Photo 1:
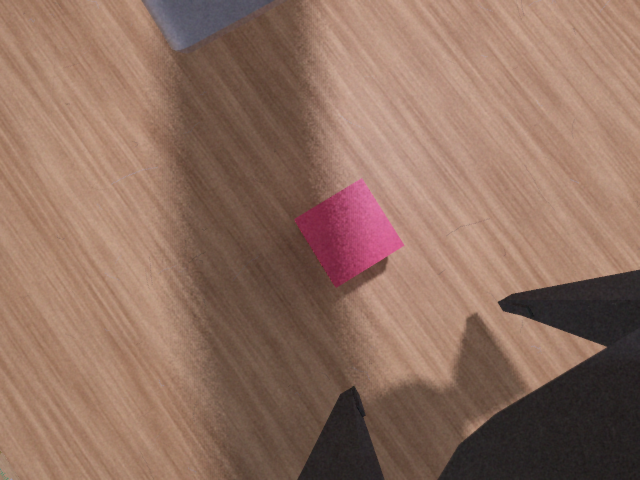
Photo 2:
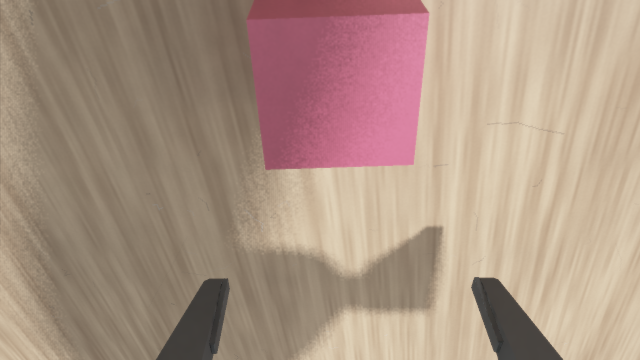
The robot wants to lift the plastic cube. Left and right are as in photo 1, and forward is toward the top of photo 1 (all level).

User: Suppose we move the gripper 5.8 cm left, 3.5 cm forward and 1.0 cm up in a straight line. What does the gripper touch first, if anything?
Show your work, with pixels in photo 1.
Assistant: Path of the gripper's tip: (428, 348) to (292, 266)
Height above the table: 3.2 cm to 4.3 cm
Nothing is in the way.
Answer: Nothing
